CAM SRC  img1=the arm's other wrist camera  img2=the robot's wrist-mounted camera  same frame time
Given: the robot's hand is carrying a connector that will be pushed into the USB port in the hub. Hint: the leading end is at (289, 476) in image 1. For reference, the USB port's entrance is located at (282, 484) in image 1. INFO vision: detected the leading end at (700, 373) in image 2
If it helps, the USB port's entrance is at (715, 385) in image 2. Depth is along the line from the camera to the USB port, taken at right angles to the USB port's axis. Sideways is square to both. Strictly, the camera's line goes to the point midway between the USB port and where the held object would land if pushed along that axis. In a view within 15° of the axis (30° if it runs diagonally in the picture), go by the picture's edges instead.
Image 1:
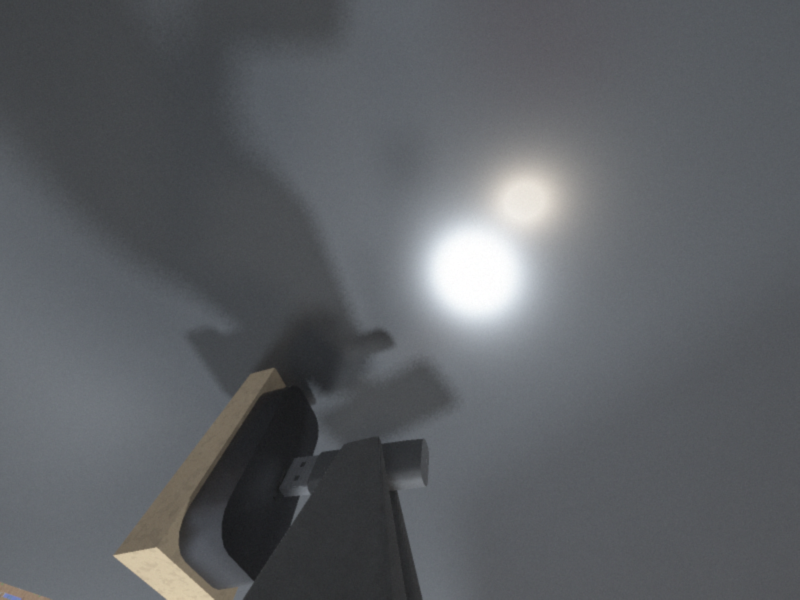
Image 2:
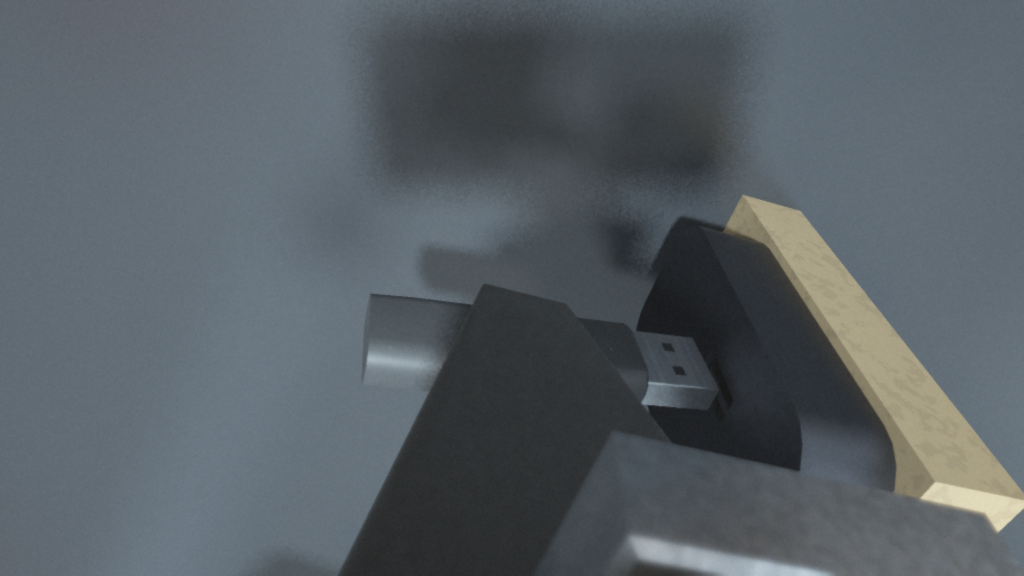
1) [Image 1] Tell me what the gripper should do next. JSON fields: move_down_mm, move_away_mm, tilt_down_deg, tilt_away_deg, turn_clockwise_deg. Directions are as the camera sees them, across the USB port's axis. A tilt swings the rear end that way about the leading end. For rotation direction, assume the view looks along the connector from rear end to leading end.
{"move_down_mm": 2.0, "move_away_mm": -1.5, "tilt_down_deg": -4, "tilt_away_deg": 6, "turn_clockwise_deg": -1}
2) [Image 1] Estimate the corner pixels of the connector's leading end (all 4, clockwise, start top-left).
(294, 457), (299, 465), (284, 497), (278, 489)
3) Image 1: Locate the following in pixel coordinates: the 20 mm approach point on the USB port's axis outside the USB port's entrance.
(334, 473)
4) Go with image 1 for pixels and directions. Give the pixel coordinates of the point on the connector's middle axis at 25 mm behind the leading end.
(350, 469)
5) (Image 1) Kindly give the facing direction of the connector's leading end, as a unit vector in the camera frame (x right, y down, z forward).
[-0.93, 0.25, 0.25]
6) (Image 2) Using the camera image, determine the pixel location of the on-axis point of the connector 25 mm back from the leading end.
(550, 357)
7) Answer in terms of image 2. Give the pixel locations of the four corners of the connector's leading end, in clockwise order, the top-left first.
(693, 337), (720, 390), (708, 411), (682, 357)
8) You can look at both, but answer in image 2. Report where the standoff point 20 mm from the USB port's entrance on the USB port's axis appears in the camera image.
(594, 358)
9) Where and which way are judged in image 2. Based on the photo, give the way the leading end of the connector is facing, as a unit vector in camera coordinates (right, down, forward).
[0.96, 0.13, 0.26]
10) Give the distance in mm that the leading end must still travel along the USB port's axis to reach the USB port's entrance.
2 mm
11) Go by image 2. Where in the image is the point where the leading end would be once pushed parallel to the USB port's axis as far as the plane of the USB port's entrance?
(710, 375)
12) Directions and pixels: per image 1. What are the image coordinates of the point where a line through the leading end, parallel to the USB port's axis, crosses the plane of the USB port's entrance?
(285, 477)
